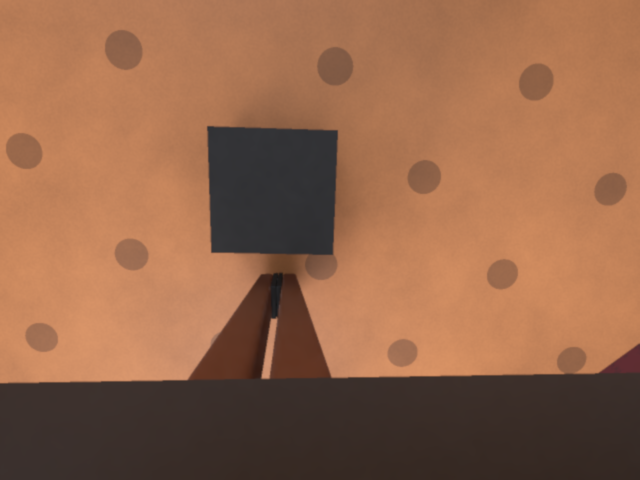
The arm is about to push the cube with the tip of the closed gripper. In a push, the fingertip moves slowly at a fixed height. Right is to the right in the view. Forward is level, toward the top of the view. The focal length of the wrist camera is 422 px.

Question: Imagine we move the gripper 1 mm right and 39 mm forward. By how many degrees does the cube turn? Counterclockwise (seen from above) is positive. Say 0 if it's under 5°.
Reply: 0

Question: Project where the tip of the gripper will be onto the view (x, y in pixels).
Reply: (279, 185)

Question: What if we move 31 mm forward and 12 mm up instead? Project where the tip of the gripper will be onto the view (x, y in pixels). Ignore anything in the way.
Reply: (274, 213)
